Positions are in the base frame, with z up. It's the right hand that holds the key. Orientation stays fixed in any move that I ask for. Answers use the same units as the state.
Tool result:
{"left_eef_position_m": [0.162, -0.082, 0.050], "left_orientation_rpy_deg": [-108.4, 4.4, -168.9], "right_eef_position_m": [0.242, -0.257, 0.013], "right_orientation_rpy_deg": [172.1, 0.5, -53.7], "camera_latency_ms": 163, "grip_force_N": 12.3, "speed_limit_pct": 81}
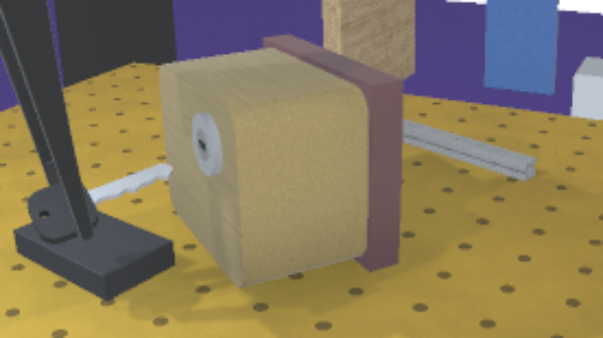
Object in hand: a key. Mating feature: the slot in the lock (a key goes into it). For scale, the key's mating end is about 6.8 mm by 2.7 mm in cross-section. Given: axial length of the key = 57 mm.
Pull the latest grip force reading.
12.3 N
